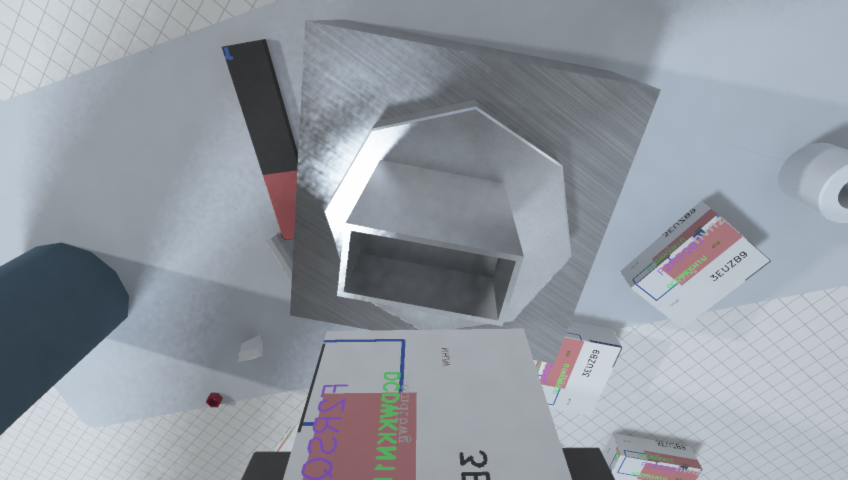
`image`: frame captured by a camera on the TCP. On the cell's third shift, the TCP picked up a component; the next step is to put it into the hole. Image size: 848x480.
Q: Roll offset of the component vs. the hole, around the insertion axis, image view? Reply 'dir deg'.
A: ccw 11
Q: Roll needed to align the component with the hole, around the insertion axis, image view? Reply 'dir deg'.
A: cw 11
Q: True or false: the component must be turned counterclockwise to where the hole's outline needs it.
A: False
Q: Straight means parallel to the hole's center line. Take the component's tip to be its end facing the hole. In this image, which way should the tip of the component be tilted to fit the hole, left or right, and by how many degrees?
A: Right, 4 degrees
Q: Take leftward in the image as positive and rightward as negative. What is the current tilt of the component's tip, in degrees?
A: 4°
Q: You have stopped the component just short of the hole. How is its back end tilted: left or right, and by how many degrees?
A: Right, 4°
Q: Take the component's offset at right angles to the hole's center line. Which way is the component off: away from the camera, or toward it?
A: away
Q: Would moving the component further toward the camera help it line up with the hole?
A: Yes
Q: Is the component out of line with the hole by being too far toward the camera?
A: No
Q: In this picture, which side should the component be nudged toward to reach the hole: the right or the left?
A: It should be nudged toward the left.
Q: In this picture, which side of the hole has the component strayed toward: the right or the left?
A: It has strayed toward the right.
